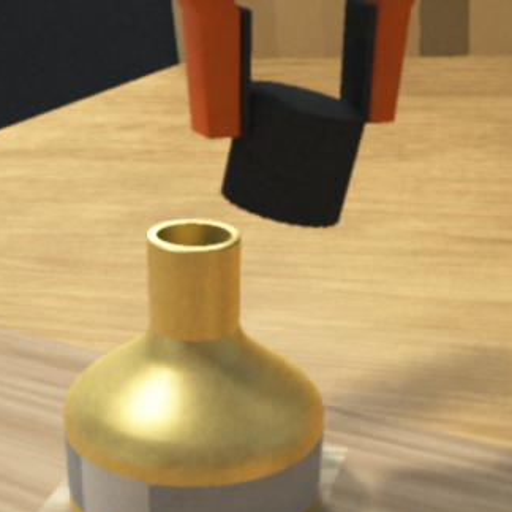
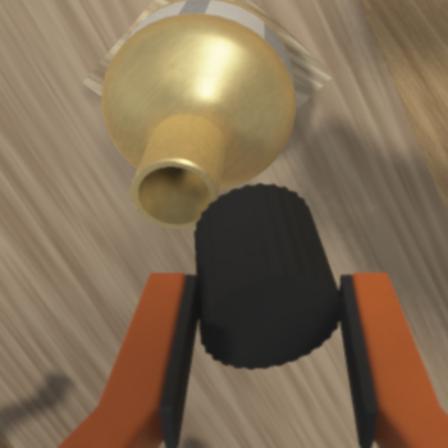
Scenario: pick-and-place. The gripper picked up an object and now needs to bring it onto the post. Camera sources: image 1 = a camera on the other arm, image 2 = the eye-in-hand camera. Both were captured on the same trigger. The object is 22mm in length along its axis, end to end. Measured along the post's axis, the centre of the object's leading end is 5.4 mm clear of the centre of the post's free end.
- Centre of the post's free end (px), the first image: (193, 234)
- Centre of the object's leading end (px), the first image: (280, 205)
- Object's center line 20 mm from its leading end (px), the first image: (303, 110)
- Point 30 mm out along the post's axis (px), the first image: (192, 85)
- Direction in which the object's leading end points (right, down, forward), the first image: [-0.24, 0.85, 0.47]
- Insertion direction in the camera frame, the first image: [-0.04, 0.86, 0.50]
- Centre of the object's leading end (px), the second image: (253, 228)
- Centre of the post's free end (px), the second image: (174, 196)
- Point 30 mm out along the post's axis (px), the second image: (139, 315)
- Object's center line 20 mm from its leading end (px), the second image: (271, 314)
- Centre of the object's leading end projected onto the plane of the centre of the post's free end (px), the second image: (254, 212)
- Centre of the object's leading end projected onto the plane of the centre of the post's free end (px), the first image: (279, 230)
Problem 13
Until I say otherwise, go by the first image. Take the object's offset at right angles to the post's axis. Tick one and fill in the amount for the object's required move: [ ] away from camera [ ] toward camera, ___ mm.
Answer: Toward camera, 4.4 mm
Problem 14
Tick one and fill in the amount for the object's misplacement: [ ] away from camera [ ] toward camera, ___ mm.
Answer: Away from camera, 4.4 mm
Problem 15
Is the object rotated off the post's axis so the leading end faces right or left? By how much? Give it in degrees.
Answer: Left, 12°
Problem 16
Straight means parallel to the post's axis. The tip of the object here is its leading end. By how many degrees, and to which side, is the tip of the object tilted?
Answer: 12° to the left
